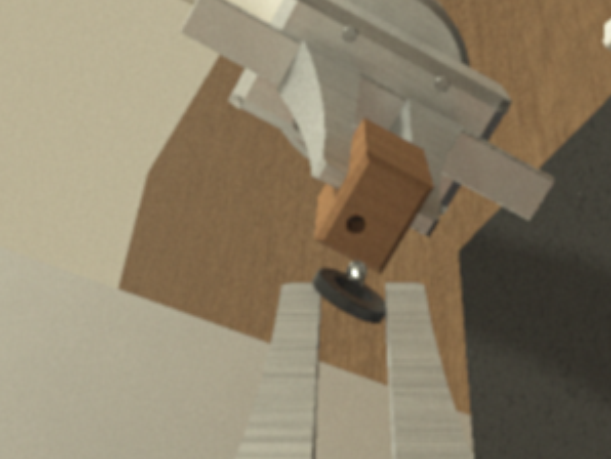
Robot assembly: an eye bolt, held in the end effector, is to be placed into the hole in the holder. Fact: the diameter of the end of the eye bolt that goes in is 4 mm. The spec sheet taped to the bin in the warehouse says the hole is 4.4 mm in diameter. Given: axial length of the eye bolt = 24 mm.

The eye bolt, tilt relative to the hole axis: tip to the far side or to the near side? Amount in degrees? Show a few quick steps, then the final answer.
If it were straight, the eye bolt would be seen about 23° from end-on
It's seen about 15° from end-on
Its rear end leans 23 - 15 = 8° to the near side, so its tip points to the far side
So: Far side, 8°

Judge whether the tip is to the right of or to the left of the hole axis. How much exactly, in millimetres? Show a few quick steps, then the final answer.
Tip at (356, 270), hole at (356, 225)
Gap along the axis ≈ 28.4 mm
Pushed straight in, it lands at (355, 220)
Its miss has a component of 0.4 px left
Scale that way ≈ 4.48 px/mm
Offset = 0.4 / 4.48 = 0.1 mm
So: Left, 0.1 mm
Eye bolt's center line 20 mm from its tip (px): (349, 299)
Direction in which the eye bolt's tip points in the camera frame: [0.09, -0.12, 0.99]
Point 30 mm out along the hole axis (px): (357, 278)
